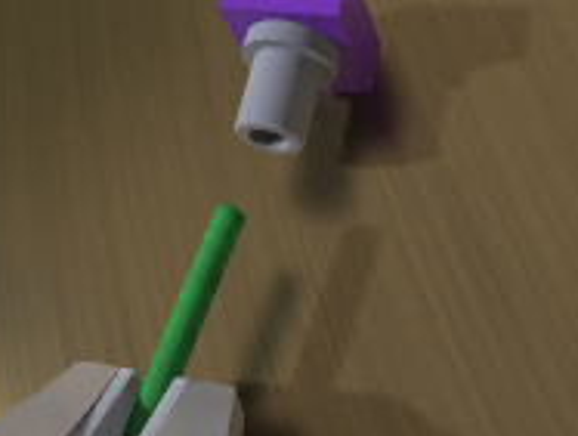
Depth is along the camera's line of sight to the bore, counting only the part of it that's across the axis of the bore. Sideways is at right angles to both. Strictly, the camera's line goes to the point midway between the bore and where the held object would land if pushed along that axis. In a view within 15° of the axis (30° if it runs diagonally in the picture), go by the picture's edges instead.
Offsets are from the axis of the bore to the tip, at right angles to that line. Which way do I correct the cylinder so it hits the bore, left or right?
right
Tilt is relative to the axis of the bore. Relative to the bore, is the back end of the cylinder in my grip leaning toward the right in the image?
No
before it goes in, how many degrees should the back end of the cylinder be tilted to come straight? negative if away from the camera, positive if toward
+3°
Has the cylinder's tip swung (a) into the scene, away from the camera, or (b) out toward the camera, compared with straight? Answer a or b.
b
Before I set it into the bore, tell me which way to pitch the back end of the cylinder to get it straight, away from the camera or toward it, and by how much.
Toward the camera by 3°
